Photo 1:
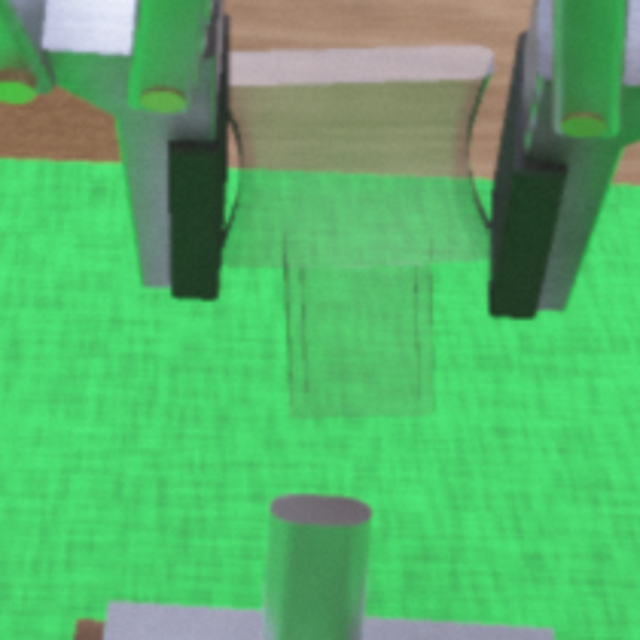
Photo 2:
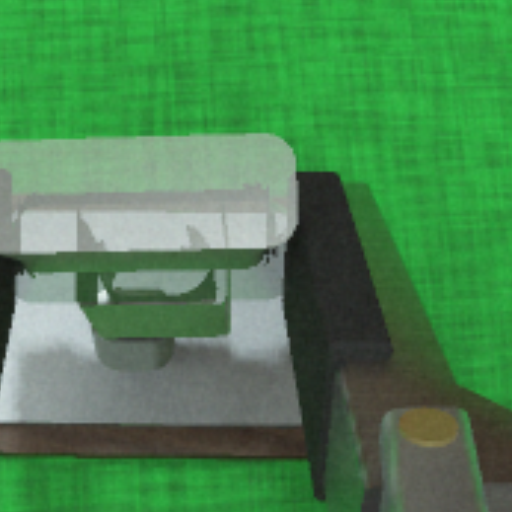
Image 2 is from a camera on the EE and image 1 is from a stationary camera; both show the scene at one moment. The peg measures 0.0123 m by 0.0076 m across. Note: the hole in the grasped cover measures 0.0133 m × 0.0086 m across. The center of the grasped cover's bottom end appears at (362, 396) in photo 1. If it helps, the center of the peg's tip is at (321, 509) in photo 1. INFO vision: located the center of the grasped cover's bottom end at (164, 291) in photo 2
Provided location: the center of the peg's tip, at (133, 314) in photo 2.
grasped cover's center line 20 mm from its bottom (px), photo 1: (357, 237)
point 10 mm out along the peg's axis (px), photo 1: (326, 434)
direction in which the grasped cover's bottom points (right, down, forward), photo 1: [0.03, 0.93, 0.37]
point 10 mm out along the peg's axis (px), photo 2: (133, 300)
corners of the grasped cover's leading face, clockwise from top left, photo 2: (98, 246), (230, 243), (231, 336), (97, 338)
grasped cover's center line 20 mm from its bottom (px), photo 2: (149, 249)
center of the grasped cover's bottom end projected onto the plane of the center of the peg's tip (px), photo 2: (162, 313)
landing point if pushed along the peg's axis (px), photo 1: (354, 511)
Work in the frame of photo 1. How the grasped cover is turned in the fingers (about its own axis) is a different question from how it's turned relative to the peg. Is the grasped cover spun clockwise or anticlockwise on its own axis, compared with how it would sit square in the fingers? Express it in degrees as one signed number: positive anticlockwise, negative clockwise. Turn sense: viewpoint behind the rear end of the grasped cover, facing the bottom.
0
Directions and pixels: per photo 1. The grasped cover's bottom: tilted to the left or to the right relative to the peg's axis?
right
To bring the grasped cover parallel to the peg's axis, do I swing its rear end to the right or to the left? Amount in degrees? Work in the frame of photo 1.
6° right
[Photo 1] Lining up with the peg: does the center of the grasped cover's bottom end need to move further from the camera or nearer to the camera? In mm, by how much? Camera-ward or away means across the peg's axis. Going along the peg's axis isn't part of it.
0.3 mm nearer
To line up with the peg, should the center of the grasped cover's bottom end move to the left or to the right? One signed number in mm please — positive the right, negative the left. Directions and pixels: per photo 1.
-3.9
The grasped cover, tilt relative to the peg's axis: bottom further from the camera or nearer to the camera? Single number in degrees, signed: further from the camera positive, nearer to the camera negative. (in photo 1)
-1
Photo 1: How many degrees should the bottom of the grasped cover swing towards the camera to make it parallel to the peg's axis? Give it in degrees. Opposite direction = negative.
-1
